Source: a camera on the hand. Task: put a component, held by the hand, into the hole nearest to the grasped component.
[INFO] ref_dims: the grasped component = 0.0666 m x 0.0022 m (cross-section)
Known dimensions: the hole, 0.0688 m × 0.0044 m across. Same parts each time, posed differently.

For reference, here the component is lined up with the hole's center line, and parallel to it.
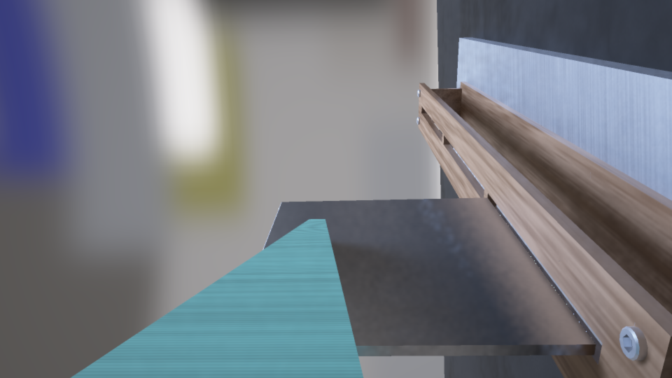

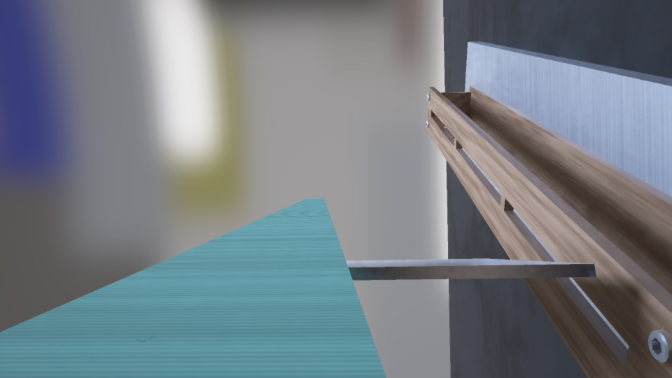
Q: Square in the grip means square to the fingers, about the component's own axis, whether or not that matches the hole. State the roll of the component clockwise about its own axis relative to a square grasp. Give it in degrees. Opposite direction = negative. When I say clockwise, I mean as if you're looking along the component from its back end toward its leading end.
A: -28
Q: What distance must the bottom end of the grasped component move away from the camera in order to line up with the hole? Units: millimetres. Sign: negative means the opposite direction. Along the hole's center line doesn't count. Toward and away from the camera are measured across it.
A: 2.4
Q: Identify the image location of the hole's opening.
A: (547, 258)
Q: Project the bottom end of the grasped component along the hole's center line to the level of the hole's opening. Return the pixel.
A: (552, 264)

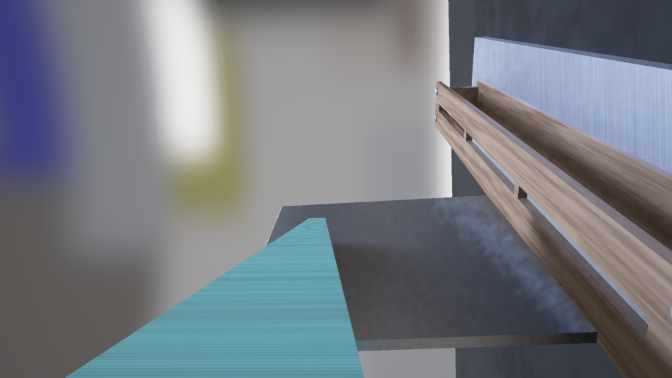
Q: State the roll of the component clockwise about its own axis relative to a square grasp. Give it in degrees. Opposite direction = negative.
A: -1
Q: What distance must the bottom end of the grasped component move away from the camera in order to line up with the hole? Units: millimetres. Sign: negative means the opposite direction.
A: 6.8
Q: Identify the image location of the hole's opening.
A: (564, 241)
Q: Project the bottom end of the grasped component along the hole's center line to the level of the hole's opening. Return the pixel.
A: (578, 246)

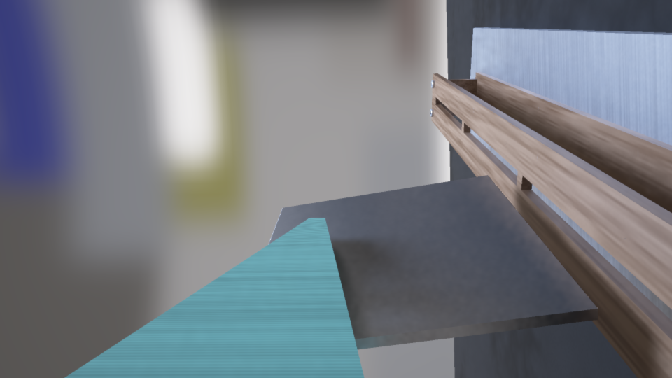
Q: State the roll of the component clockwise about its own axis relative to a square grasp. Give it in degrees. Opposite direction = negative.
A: 0
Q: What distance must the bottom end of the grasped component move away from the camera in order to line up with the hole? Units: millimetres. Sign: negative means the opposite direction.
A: -7.6
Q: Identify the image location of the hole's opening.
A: (577, 235)
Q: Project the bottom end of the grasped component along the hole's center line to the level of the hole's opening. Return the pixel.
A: (561, 225)

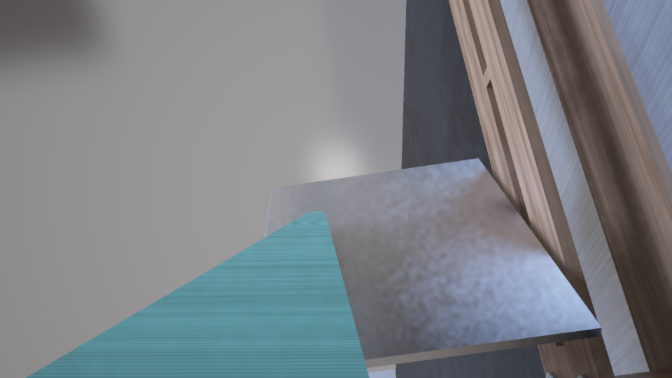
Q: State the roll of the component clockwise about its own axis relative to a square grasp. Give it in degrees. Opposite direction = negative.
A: 10
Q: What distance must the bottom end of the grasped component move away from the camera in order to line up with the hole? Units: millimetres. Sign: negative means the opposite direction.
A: 5.4
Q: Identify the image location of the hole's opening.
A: (520, 201)
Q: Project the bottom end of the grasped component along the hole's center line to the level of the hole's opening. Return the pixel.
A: (533, 222)

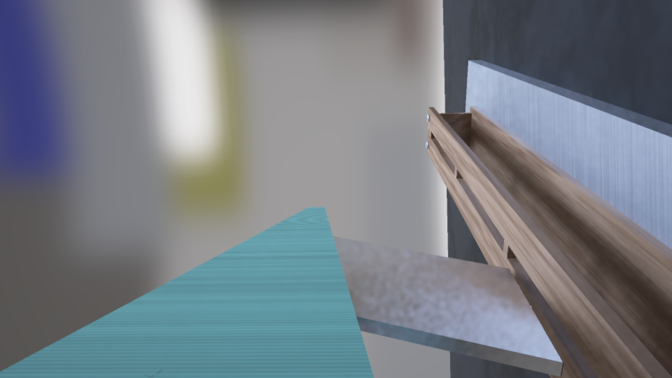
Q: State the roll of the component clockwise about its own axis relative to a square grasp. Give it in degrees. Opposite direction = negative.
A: -18
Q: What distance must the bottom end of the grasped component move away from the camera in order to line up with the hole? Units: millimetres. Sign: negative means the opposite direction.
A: 7.2
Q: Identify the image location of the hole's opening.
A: (554, 323)
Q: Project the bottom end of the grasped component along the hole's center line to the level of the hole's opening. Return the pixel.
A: (565, 304)

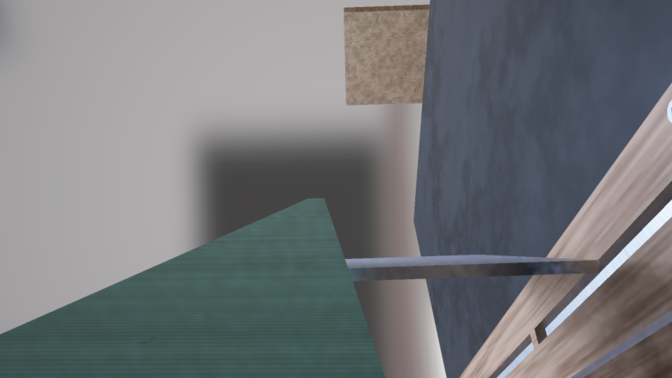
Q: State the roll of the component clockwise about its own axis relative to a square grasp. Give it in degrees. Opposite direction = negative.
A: -28
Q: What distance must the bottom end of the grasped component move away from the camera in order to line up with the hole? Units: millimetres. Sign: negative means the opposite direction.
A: -13.8
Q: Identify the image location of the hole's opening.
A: (588, 283)
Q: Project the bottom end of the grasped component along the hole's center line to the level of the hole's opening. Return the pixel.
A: (556, 260)

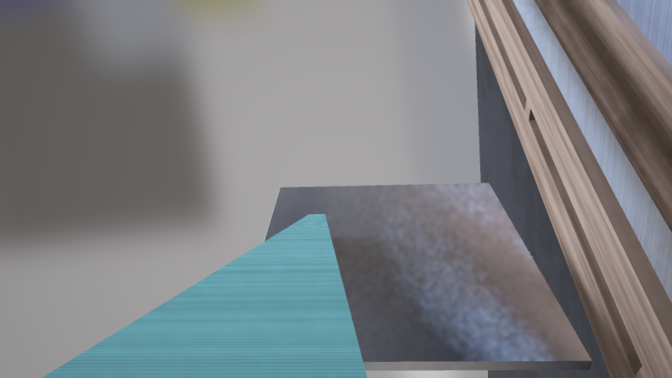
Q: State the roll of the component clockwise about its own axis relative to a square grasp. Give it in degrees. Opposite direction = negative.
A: 7
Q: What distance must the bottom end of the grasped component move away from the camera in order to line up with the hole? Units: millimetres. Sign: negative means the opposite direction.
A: -6.4
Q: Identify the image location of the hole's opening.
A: (571, 213)
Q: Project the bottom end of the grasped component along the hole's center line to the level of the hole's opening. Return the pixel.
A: (567, 247)
